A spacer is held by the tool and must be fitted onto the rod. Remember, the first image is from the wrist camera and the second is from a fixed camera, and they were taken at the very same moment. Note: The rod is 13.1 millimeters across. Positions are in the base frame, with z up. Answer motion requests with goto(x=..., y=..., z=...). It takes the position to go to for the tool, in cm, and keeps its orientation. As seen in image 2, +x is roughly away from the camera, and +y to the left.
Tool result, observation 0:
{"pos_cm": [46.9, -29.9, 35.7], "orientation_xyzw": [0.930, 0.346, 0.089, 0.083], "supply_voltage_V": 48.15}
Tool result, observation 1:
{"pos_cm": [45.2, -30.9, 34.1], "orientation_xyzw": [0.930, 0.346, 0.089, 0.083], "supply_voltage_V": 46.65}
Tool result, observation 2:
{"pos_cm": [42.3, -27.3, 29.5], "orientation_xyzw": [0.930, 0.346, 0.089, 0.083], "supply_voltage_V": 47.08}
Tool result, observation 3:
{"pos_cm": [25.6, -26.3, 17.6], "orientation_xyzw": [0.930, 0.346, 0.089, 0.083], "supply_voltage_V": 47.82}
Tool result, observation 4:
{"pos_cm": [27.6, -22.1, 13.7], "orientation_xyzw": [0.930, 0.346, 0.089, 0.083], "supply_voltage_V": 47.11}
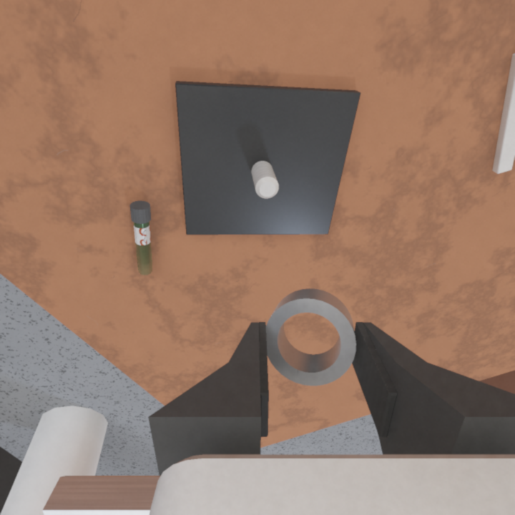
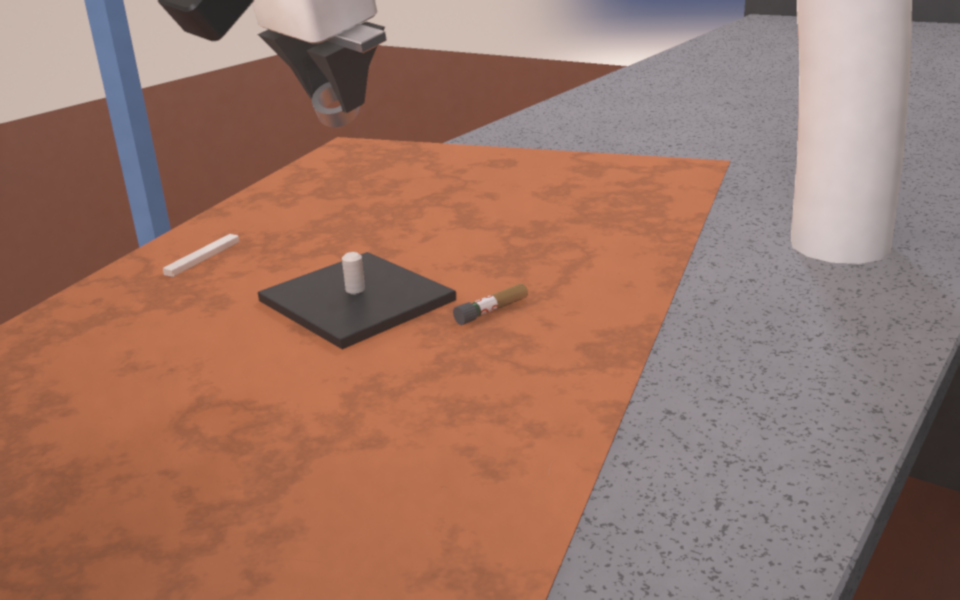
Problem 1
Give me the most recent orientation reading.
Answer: [0.930, 0.346, 0.089, 0.083]
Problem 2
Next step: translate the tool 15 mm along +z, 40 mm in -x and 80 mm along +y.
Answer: goto(x=23.6, y=-14.1, z=15.2)
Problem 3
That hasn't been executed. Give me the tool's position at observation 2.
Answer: [42.3, -27.3, 29.5]
